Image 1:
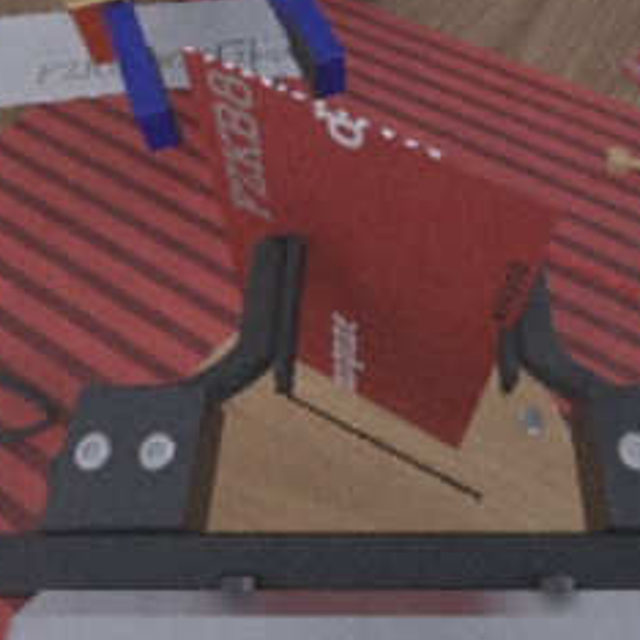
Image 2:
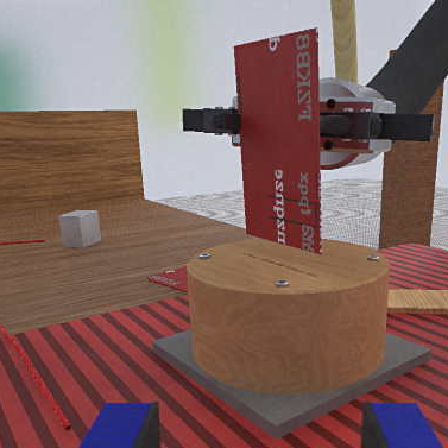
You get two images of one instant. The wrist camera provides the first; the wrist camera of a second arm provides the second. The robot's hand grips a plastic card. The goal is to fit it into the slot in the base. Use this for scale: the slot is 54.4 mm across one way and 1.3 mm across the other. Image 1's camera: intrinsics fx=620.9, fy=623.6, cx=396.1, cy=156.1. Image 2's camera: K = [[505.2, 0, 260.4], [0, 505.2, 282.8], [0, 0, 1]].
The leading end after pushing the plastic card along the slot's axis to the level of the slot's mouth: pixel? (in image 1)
[350, 406]
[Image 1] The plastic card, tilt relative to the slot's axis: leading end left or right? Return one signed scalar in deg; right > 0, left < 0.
-1
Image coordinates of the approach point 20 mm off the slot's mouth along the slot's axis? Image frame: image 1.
[373, 412]
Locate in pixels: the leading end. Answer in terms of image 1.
[349, 388]
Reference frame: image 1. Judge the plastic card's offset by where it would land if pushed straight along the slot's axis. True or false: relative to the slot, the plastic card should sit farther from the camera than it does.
False
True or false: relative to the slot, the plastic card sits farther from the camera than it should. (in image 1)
True
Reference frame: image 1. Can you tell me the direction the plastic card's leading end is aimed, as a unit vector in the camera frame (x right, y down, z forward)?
[-0.06, 0.66, 0.75]
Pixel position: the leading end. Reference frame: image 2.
[280, 243]
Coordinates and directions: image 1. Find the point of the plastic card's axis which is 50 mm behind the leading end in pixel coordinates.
[352, 272]
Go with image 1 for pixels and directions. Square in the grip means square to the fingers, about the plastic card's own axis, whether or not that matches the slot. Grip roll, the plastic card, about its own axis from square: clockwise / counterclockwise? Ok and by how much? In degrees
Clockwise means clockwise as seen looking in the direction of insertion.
clockwise, 28°
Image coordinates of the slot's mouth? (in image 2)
[276, 263]
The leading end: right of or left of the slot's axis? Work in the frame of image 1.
left
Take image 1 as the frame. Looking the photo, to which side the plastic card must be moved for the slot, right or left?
Right
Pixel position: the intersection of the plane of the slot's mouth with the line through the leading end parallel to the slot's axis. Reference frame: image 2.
[280, 268]
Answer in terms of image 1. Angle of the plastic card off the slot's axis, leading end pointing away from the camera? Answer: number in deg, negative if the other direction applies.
-2
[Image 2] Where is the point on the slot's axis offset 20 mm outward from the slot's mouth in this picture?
[276, 222]
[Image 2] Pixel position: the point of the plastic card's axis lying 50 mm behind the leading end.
[275, 130]
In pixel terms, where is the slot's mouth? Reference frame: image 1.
[372, 439]
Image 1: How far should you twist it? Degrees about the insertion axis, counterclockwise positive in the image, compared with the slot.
+2
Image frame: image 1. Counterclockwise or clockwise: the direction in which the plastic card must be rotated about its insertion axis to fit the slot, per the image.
counterclockwise
